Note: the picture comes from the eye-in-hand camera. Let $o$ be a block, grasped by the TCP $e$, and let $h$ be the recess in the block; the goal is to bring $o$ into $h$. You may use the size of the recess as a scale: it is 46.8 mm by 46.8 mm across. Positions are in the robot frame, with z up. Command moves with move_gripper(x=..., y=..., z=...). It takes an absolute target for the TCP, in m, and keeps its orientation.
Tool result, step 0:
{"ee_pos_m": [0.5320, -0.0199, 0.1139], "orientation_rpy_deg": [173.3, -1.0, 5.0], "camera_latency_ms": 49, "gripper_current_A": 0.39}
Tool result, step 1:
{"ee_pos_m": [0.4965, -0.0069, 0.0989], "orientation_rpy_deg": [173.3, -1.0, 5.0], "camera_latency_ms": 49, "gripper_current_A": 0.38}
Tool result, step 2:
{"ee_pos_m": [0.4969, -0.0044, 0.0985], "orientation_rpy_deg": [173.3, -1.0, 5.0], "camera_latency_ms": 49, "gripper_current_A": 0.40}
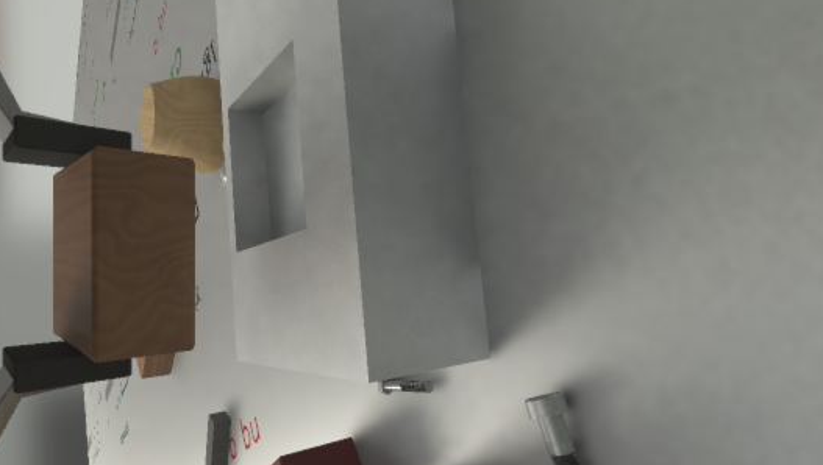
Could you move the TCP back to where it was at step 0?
move_gripper(x=0.5320, y=-0.0199, z=0.1139)

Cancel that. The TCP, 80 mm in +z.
move_gripper(x=0.4969, y=-0.0044, z=0.1785)
